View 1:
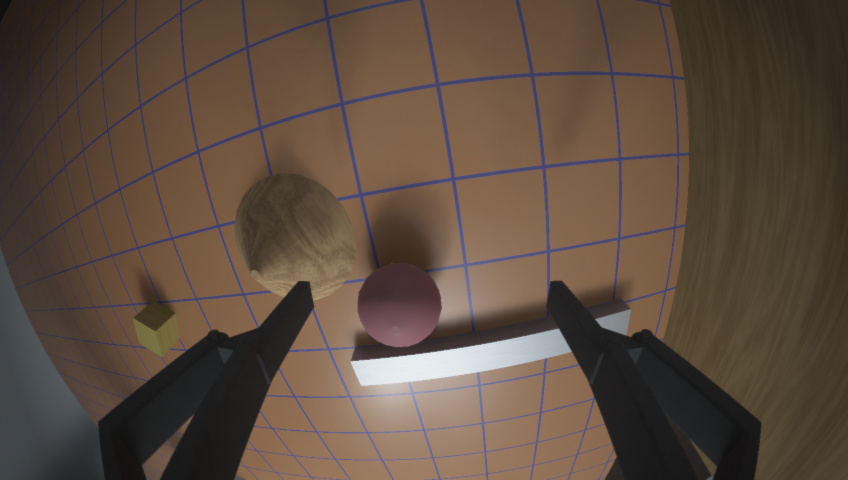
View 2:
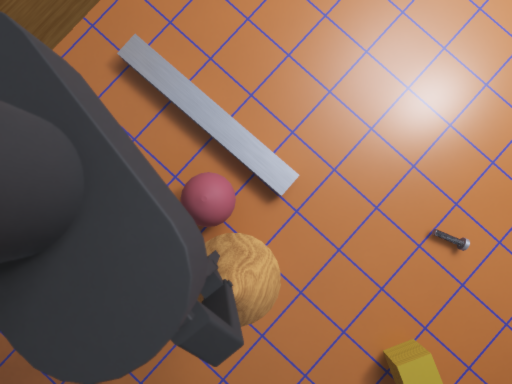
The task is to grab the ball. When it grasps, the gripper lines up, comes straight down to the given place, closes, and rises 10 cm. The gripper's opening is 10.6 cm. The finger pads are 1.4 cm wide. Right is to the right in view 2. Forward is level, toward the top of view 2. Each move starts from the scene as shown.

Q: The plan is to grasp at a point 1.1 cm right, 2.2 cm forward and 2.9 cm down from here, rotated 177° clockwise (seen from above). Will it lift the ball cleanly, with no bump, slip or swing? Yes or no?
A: Yes

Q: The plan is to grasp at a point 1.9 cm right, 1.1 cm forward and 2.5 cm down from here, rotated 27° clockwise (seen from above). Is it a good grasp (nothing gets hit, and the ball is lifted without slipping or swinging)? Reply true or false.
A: true

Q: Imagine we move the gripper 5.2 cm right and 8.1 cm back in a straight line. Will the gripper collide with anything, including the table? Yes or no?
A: No

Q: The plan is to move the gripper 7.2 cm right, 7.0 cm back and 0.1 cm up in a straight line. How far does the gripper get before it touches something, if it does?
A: All the way

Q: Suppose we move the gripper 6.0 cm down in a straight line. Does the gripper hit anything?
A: Yes.

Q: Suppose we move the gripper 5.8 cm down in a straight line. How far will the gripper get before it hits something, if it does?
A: About 3.5 cm

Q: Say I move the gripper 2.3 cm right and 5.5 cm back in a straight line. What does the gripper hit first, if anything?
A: Nothing
